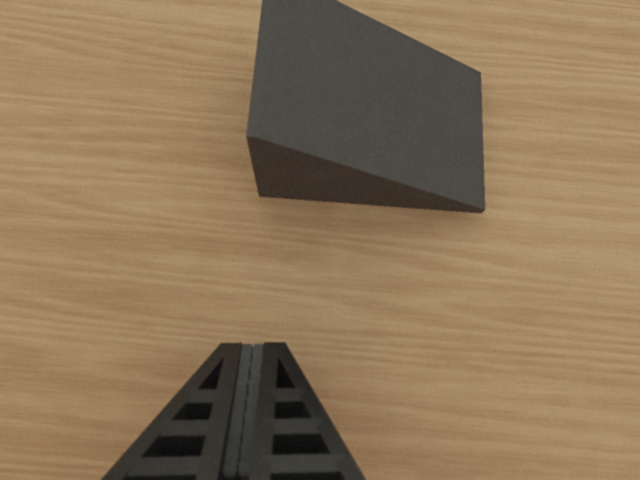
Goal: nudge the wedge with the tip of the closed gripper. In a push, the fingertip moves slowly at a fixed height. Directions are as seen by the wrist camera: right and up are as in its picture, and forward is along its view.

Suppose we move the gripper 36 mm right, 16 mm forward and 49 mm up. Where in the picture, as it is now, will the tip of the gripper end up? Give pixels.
(400, 162)

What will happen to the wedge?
It slides, and turns counterclockwise by about 25° (seen from above).

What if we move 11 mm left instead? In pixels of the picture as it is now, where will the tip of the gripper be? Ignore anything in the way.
(204, 369)

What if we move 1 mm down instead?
(254, 375)
